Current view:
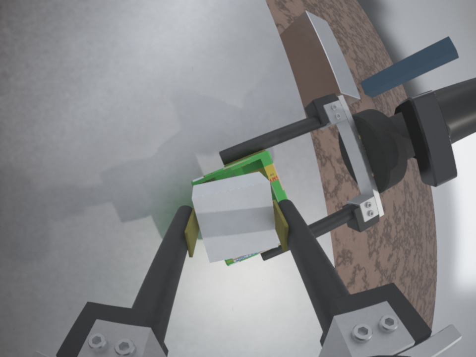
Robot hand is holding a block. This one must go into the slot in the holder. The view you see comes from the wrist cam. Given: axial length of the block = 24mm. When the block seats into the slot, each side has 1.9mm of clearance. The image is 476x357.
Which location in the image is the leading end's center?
(232, 209)
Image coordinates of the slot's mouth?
(242, 202)
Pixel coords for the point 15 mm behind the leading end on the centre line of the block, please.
(235, 218)
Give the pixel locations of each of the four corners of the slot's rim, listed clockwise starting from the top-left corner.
(198, 183), (260, 158), (284, 218), (224, 244)
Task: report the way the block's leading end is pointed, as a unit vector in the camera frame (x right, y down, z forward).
[-0.15, -0.25, 0.96]
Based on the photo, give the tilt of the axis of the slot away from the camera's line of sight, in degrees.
8
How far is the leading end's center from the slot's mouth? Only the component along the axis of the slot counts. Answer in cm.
Hard to tell when looking along the axis: about 0 to 1.7 cm. A side view would help.
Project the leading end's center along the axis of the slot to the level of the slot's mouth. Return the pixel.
(232, 207)
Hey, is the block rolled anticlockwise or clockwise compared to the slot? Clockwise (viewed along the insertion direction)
Clockwise
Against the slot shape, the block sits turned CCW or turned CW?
CW
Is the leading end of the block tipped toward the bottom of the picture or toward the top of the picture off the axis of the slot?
Up
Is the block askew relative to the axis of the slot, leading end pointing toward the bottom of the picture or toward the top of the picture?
Up
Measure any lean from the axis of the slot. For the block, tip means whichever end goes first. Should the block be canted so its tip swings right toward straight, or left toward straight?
Right
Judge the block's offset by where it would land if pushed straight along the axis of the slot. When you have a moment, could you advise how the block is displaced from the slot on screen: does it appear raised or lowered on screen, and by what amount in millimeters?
Lowered, 4 mm
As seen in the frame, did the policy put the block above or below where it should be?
Below
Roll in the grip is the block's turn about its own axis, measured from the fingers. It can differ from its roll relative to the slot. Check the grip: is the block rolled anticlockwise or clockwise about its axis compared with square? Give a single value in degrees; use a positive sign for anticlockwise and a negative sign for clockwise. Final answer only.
7
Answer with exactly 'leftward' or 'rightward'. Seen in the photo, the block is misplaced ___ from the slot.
leftward
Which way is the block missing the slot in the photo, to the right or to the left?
It's missing it to the left.
